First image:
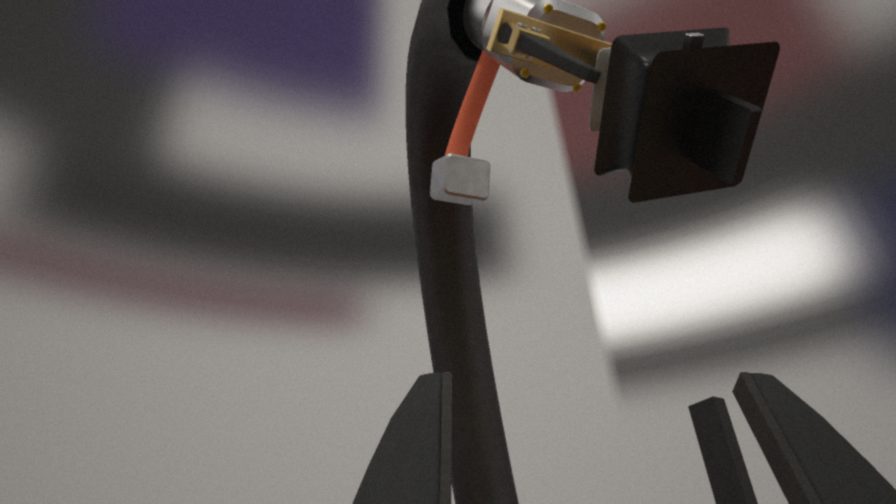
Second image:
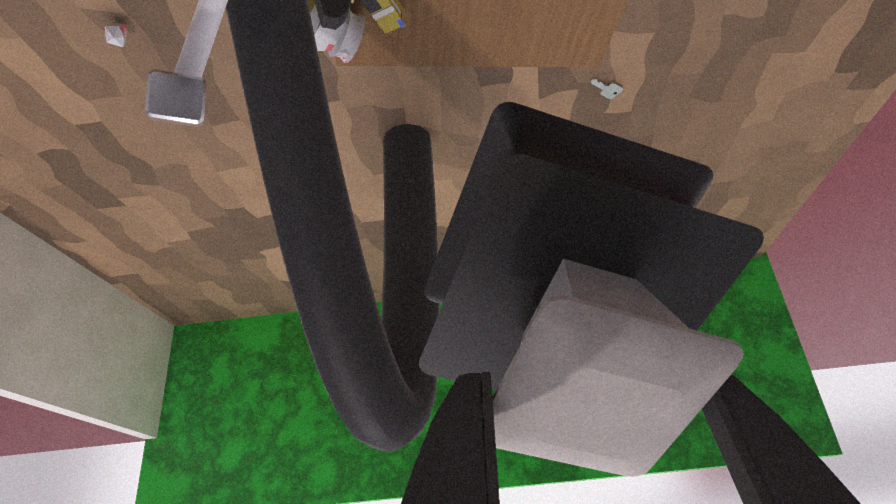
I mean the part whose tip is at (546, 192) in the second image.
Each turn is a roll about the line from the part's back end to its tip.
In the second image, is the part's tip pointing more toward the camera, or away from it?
Away
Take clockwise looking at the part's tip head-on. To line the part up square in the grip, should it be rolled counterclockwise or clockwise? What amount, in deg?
18° clockwise
